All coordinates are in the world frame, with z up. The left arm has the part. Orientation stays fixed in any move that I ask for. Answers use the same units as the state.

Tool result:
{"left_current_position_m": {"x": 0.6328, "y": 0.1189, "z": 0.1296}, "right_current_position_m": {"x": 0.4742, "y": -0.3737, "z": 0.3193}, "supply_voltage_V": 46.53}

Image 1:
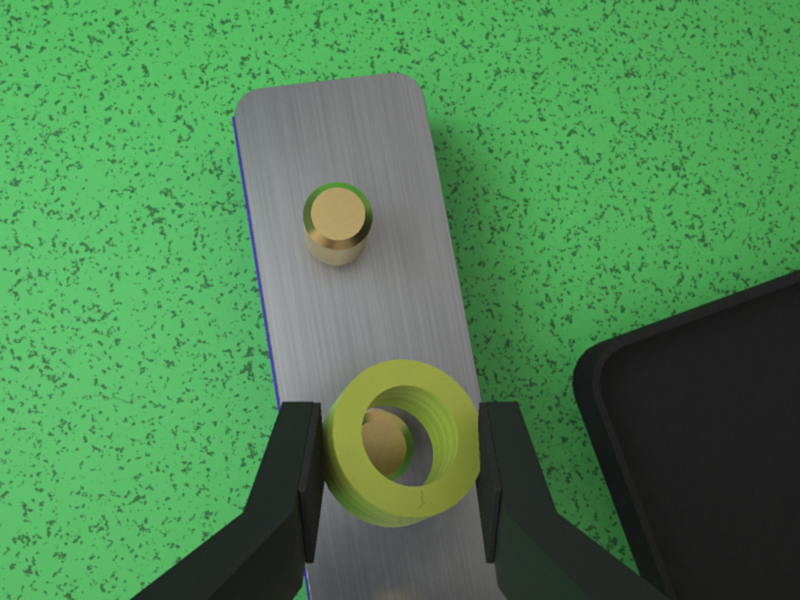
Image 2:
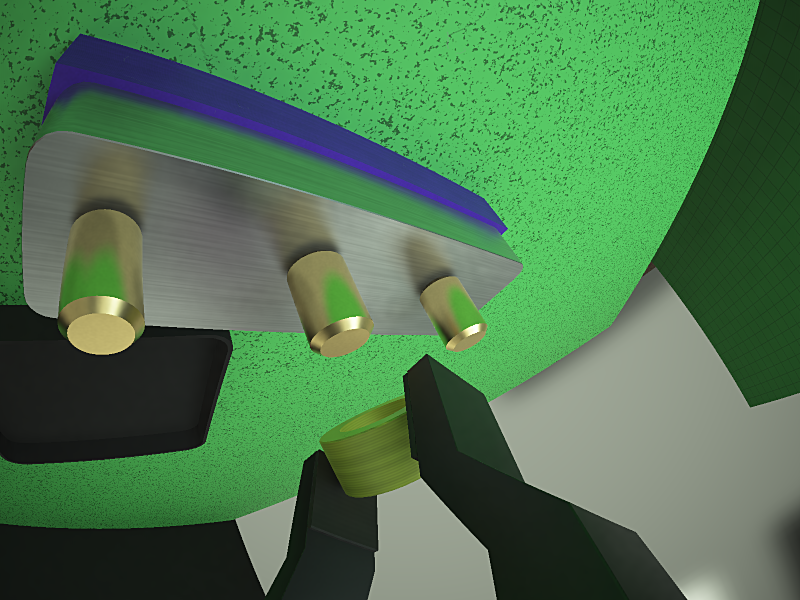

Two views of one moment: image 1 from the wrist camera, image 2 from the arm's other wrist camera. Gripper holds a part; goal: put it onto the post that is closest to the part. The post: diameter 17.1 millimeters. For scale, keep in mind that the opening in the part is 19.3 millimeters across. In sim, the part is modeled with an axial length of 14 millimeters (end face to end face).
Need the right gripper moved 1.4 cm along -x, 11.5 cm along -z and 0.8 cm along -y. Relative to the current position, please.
{"x": -0.0140, "y": -0.0080, "z": -0.1150}
